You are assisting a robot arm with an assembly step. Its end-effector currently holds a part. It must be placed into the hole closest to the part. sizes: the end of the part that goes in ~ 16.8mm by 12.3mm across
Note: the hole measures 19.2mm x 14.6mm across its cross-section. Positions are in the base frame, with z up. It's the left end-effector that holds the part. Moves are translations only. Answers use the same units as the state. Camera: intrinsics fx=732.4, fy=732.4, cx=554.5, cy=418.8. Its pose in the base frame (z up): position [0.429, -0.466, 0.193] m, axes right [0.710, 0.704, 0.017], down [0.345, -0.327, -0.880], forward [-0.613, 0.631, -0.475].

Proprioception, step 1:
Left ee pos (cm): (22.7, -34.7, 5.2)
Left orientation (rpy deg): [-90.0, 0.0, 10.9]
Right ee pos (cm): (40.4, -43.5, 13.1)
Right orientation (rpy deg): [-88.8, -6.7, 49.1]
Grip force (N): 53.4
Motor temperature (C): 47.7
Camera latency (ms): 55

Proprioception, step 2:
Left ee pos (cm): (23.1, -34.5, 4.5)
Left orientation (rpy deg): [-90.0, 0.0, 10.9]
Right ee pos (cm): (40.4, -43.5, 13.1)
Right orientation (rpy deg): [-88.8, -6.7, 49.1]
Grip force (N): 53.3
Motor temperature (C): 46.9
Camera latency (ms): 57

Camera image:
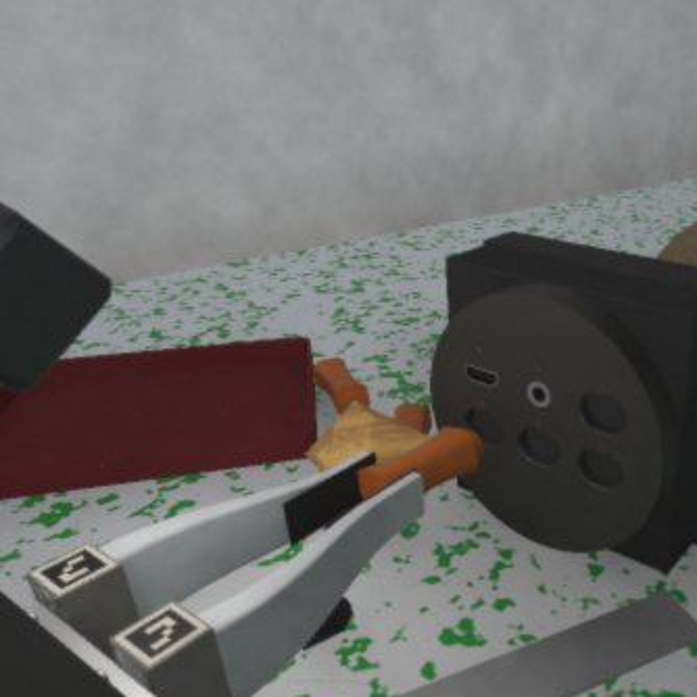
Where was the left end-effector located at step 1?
(22.7, -34.7, 5.2)
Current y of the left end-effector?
-34.5
